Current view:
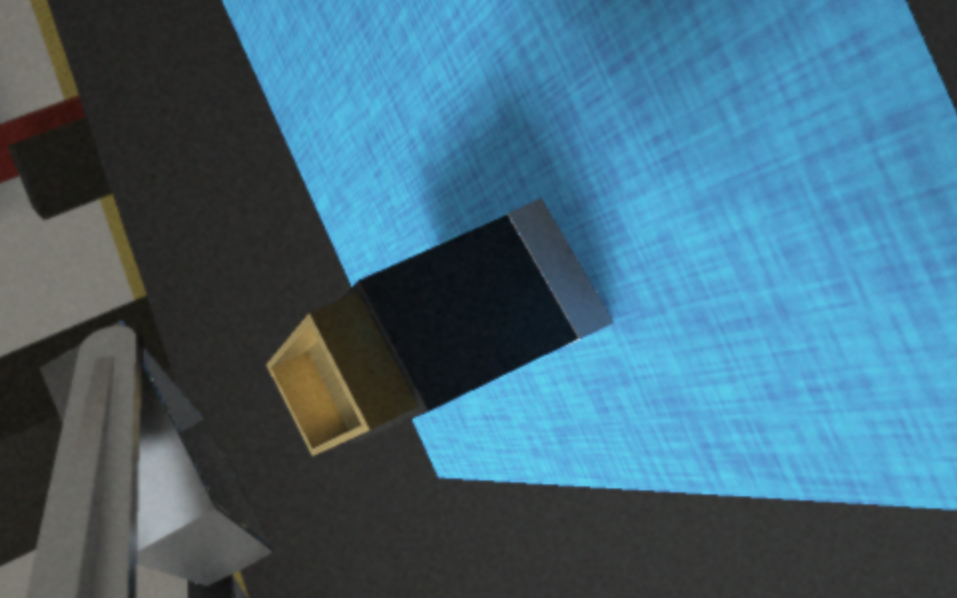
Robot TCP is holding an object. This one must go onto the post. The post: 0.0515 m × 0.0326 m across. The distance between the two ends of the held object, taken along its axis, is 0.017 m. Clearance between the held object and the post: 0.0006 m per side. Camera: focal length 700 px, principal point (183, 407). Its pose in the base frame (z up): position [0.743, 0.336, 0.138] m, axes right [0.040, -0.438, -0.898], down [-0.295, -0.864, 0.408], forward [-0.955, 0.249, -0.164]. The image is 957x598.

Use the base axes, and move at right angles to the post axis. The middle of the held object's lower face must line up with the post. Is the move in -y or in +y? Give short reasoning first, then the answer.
Move down in the image ≈ -2.1 mm, along [-0.19, -0.98, 0.00]
Move away from the camera ≈ 54.4 mm, along [-0.98, 0.19, 0.00]
y: -2.1 × -0.98 + 54.4 × 0.19 = 12.4 mm
=> +y
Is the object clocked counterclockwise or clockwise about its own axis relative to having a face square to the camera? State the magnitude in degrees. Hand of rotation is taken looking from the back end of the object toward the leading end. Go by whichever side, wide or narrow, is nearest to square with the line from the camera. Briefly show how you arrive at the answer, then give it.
Across its leading end, its midline runs from (169, 376) to (251, 533)
Square to the camera, that would run from (162, 369) to (254, 533)
So it's rolled about 20° counterclockwise
=> Counterclockwise, 20 degrees
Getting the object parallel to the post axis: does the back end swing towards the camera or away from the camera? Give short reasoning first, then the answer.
If it were straight, the object would be seen about 80° from end-on
It's seen about 95° from end-on
Its back end leans 95 - 80 = 15° away from the camera, so its leading end points towards the camera
=> Towards
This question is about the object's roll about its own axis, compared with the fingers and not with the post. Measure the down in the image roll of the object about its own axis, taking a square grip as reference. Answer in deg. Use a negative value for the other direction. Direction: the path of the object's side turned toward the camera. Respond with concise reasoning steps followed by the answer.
Across its leading end, its midline runs from (169, 376) to (251, 533)
Square in the fingers, that would run from (182, 393) to (239, 520)
So it's rolled about 24° down in the image
=> 24
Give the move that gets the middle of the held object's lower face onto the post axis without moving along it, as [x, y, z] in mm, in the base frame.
[-53.0, 12.4, 0.0]
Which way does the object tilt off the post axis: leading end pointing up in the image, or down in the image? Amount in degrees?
Up, 4 degrees
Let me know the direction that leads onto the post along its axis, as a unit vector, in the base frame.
[0.00, 0.00, -1.00]
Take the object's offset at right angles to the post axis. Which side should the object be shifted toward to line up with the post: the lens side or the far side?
the far side
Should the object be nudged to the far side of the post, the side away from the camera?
Yes
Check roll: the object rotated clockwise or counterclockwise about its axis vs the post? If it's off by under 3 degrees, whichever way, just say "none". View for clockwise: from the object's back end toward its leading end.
Counterclockwise
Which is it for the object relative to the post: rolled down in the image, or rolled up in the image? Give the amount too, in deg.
Up, 16 degrees
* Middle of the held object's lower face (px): (208, 450)
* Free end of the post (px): (310, 392)
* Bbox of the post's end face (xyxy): [266, 313, 369, 456]
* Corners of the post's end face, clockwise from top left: (309, 313), (369, 430), (312, 456), (266, 364)
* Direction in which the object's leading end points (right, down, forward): [0.87, -0.49, -0.09]
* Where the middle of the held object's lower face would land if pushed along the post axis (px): (394, 363)
